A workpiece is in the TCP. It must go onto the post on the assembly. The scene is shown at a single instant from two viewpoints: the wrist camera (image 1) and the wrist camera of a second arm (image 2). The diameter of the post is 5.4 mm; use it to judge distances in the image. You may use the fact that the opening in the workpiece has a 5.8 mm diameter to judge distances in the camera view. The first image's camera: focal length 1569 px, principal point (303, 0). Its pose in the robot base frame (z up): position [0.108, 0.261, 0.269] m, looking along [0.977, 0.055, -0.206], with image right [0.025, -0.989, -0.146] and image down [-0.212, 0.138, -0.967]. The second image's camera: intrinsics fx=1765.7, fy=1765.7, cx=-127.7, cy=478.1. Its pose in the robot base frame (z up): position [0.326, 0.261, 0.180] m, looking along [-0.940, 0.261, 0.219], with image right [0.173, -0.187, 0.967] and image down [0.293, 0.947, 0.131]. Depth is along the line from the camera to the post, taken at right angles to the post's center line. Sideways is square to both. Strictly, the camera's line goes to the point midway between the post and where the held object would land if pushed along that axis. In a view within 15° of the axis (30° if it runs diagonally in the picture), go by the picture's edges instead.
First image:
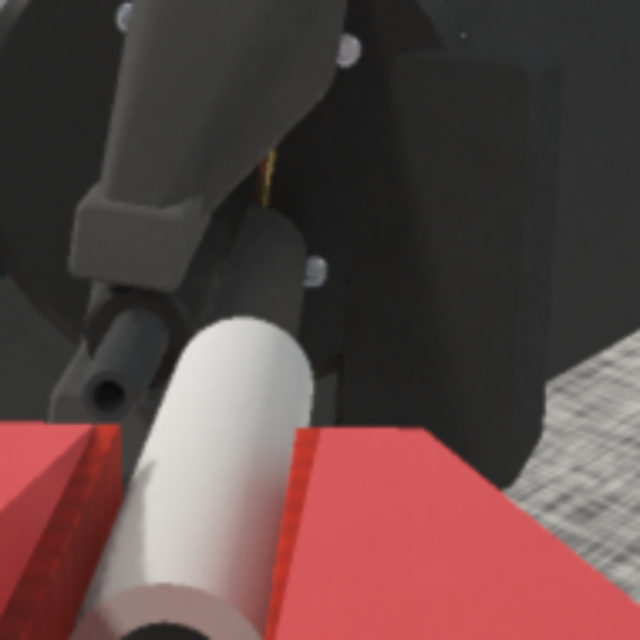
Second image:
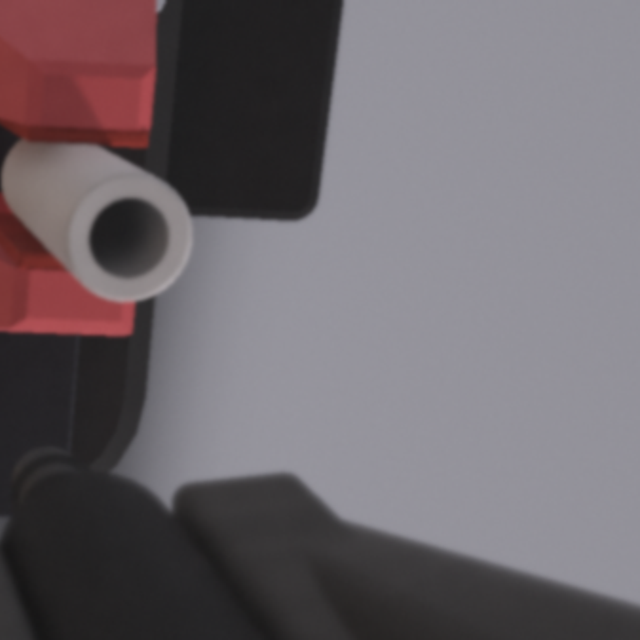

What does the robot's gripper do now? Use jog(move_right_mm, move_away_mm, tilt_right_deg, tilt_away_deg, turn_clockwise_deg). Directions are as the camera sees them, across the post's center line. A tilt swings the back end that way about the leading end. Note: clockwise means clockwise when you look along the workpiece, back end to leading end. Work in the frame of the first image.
jog(-8.9, 11.9, 0, 0, 0)
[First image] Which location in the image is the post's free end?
(108, 396)
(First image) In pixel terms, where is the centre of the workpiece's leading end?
(244, 384)
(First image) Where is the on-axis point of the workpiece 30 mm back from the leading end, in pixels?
(192, 588)
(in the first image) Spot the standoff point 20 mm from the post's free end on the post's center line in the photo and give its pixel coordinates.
(58, 496)
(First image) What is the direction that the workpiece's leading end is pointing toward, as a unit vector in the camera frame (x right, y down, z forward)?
[0.05, -0.08, 1.00]
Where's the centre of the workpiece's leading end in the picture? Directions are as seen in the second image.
(129, 238)
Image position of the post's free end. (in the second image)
(46, 479)
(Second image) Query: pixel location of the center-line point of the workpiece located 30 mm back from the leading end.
(66, 190)
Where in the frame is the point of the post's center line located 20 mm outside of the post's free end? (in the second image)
(7, 405)
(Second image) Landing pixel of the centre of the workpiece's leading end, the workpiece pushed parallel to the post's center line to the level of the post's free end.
(190, 283)
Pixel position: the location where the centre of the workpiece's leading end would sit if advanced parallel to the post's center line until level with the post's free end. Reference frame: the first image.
(265, 302)
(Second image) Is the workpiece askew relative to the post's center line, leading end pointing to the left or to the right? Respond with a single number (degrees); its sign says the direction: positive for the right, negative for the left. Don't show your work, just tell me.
0
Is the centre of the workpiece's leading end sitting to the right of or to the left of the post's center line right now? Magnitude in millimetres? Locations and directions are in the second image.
right, 8 mm
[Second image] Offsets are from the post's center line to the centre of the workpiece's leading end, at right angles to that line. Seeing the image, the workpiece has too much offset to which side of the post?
The right
